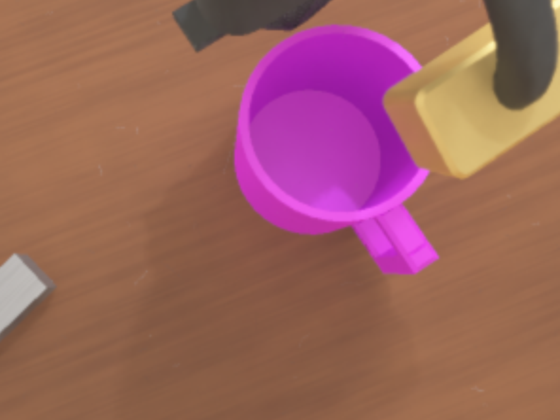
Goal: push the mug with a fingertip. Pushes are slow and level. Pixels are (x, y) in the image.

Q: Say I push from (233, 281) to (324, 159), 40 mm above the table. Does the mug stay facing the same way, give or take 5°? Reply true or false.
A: true
